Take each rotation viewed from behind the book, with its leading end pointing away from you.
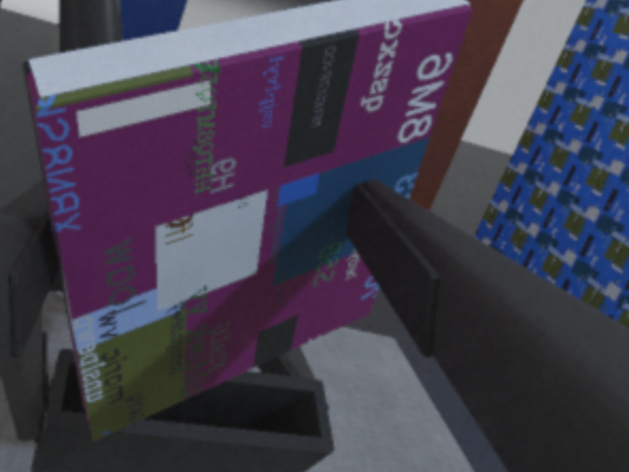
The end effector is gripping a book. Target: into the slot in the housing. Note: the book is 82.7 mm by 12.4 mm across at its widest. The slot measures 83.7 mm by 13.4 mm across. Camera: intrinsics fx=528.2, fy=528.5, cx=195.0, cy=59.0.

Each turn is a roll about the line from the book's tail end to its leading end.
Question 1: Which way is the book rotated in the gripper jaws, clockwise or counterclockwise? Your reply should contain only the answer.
counterclockwise

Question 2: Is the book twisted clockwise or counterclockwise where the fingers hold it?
counterclockwise
